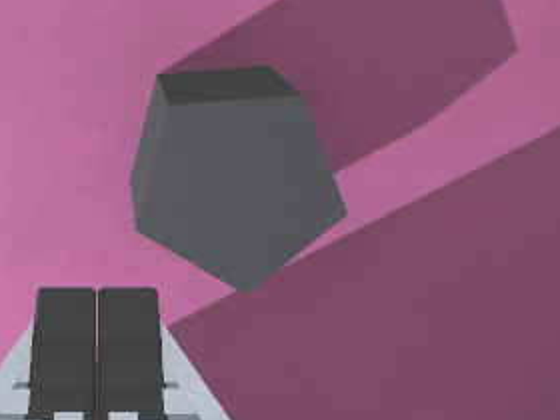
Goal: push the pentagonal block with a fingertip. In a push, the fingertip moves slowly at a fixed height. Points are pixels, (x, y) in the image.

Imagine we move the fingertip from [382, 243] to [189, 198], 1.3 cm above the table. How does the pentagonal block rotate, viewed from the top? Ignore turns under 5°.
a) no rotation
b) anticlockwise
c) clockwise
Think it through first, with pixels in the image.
In the image, it goes mostly left.
The center of mass is at [227, 165]. Projected to the push's height, it's at [225, 160].
The push's line passes below the center of mass.
Pushing left, below the center of mass, turns it clockwise.
Answer: c
